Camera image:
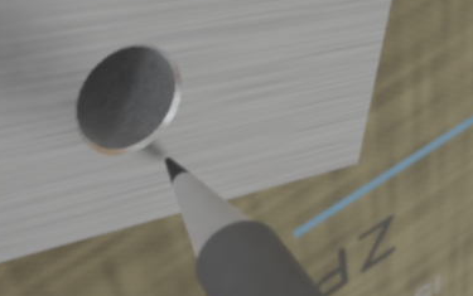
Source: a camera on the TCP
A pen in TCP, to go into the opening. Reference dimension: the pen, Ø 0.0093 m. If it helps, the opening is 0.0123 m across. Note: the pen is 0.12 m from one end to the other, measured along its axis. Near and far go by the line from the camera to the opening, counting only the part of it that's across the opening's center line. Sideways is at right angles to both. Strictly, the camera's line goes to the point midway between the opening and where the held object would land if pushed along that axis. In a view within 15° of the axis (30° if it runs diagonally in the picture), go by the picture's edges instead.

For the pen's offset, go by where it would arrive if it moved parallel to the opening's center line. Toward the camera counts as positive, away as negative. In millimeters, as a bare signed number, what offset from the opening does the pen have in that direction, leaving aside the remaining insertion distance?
-9.6
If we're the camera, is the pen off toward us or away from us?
away from us
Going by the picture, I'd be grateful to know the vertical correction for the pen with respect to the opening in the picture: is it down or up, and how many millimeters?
Up, 2.3 mm
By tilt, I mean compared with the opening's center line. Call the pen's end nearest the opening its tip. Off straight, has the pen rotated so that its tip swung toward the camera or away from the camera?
Away from the camera
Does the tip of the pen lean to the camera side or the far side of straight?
It leans to the far side, by 13°.
